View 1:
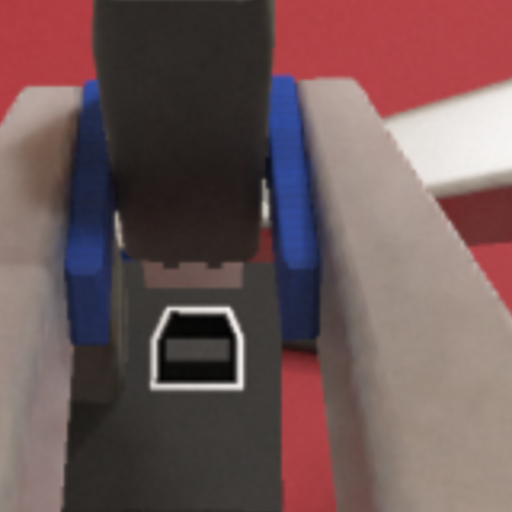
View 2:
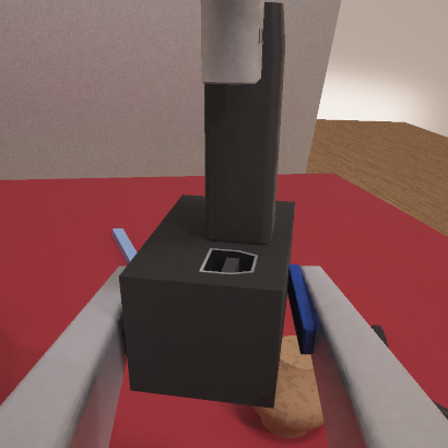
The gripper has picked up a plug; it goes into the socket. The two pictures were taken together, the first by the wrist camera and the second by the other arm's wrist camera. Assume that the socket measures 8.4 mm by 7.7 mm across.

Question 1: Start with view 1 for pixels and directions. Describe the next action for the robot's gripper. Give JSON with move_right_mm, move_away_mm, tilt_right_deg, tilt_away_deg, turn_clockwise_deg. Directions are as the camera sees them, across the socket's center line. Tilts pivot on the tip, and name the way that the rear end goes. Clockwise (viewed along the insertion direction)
{"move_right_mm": 0.0, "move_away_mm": 0.1, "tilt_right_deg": 0, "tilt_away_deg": 0, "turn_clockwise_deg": 0}
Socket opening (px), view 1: (197,347)
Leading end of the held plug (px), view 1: (194,248)
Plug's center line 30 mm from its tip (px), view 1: (188,84)
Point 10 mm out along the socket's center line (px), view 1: (196,315)
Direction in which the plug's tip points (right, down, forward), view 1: [0.01, 0.45, 0.89]
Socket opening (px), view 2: (230,261)
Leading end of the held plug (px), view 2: (232,81)
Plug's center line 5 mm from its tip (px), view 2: (233,41)
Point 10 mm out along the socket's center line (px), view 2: (231,204)
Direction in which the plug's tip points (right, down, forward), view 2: [-0.01, 0.88, 0.48]
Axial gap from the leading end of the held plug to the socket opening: 28.0 mm
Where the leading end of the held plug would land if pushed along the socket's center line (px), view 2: (229,261)
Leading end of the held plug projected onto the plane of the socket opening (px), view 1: (198,348)
